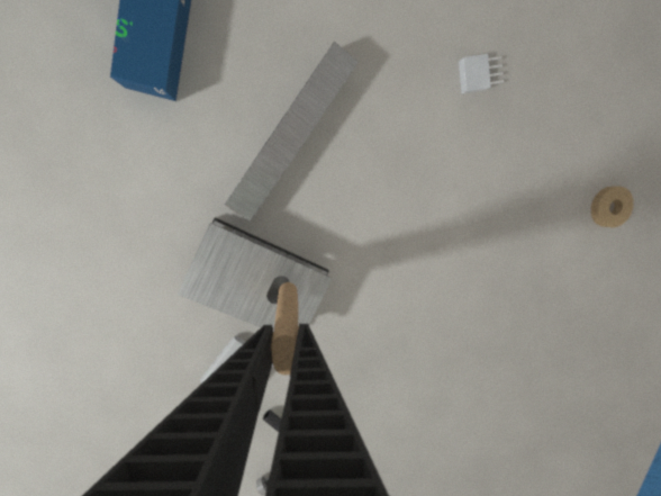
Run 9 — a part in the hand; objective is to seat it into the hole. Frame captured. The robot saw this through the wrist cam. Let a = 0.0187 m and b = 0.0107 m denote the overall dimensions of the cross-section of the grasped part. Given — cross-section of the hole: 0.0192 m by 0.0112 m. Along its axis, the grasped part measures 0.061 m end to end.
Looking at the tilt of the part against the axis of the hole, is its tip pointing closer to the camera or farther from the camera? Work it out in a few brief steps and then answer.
If it were straight, the part would be seen about 18° from end-on
It's seen about 23° from end-on
Its rear end leans 23 - 18 = 5° farther from the camera, so its tip points closer to the camera
Answer: Closer
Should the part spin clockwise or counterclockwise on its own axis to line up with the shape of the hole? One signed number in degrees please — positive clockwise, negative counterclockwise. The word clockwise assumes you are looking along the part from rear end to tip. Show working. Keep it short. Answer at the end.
Across its tip, its midline runs from (279, 297) to (297, 296)
Matched to the hole, that would run from (280, 293) to (296, 300)
So it's rolled about 30° counterclockwise
Answer: 30
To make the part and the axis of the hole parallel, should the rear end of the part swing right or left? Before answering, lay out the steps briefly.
Tip at (288, 297)
50 mm back along its center line: (286, 341)
If it were straight, that would be at (295, 331)
The difference has a component of 10.4 px left
At about 2.26 px/mm, that's 10.4 / 2.26 = 4.6 mm
Its rear end leans asin(4.6 / 50) = 5° that way, so its tip points right
Answer: Right
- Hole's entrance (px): (278, 290)
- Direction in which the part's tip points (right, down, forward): [-0.07, -0.26, 0.96]
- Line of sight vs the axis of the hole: 16 degrees
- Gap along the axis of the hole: 13.0 mm
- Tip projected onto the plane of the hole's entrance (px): (287, 290)
